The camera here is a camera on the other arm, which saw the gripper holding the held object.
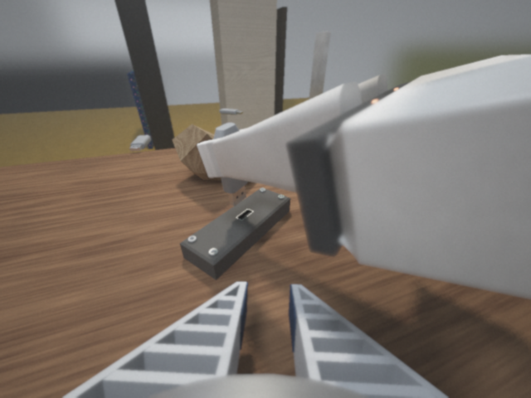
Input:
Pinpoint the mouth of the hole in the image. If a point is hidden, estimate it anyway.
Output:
x=244, y=214
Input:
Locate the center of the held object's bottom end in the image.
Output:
x=238, y=200
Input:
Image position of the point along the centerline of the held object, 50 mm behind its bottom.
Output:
x=226, y=128
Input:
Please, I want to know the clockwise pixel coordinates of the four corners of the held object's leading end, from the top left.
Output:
x=230, y=204, x=241, y=195, x=246, y=197, x=235, y=206
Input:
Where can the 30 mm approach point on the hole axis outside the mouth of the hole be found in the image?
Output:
x=242, y=176
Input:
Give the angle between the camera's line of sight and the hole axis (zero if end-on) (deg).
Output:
54°
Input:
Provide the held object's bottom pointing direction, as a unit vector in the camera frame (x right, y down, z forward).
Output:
[0.06, 0.79, 0.61]
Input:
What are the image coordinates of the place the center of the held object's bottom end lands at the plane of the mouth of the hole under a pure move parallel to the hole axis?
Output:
x=239, y=213
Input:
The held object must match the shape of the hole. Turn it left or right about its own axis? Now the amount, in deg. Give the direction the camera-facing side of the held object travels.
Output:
0°
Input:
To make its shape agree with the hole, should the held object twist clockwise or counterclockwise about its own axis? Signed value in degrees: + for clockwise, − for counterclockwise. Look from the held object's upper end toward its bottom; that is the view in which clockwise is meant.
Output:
0
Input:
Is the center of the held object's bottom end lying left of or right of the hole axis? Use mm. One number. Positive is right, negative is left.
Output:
-3.9
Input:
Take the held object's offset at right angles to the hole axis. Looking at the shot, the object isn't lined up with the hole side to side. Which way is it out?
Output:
Left
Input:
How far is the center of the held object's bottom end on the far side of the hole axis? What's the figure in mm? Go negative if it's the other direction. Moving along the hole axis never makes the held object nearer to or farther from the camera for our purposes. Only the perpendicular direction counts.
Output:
1.4
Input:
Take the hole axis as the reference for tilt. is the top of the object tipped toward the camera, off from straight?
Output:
yes
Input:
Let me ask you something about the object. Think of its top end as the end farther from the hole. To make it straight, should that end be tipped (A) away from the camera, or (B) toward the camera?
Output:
A
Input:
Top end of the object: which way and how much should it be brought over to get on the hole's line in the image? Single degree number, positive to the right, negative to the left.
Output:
4°
